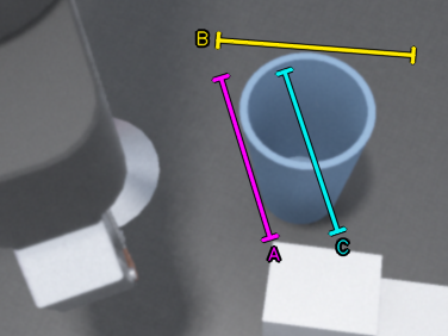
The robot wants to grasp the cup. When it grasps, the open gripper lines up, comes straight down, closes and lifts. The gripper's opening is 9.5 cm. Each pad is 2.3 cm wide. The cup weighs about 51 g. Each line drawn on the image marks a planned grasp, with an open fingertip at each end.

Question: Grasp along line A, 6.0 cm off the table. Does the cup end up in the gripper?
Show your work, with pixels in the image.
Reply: Open fingertips: (221, 77) and (270, 237)
Way in: clear.
The fingers overlap it by 3.0 cm from their tips.
They meet a corner or a slope.
That's too steep for friction to hold.
Answer: No.
